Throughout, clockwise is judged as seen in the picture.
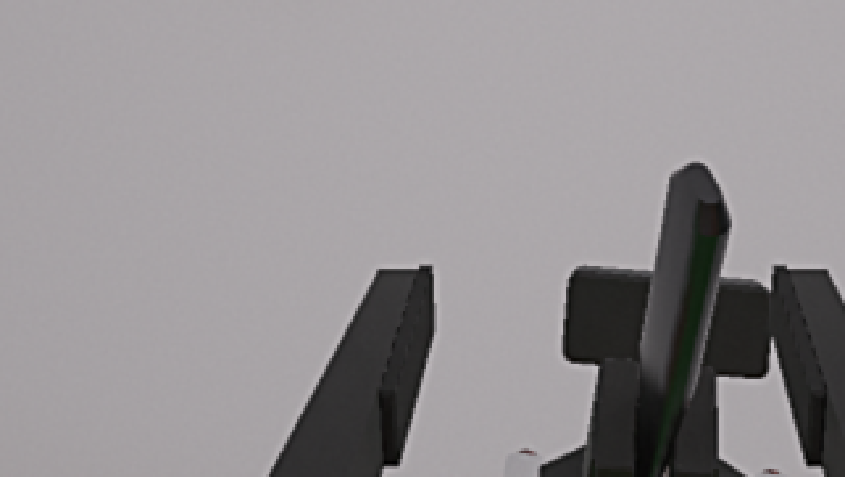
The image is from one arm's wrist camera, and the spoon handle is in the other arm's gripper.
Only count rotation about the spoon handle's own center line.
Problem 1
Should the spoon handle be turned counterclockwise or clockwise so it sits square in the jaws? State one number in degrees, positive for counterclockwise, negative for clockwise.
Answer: -22.6
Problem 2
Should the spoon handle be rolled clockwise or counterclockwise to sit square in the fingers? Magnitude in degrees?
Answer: clockwise, 22.6 degrees
